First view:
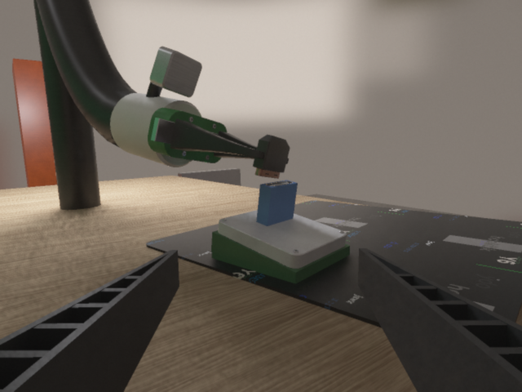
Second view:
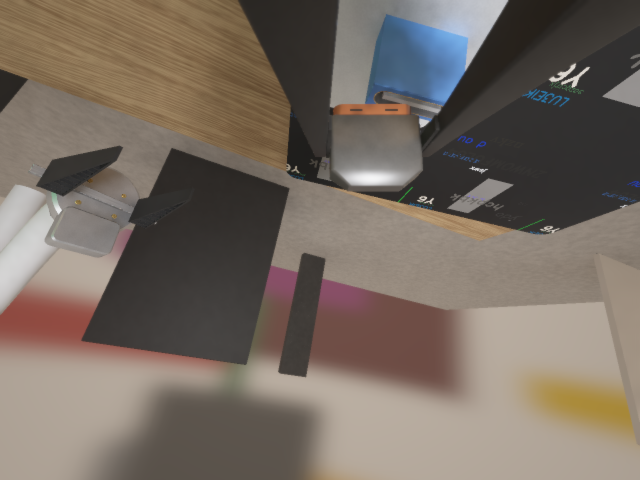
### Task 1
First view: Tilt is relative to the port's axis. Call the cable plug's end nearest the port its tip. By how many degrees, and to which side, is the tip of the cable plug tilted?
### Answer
7.3° to the left
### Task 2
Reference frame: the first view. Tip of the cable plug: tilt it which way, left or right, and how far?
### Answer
7.3° to the right
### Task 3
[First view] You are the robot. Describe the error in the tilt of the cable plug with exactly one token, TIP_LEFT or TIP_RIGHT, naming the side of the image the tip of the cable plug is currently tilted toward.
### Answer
TIP_LEFT
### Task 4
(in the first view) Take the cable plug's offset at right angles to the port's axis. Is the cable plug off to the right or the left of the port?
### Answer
It's off to the left.
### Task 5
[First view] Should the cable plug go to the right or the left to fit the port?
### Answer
It should go to the right.
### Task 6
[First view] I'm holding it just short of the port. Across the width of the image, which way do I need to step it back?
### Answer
To the right.
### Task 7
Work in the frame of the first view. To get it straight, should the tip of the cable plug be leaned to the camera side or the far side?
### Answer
Lean it 8.5° to the far side.
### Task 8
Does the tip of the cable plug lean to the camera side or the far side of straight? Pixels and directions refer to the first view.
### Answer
It leans to the camera side, by 8.5°.
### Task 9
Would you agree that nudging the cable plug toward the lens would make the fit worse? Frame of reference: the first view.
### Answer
Yes
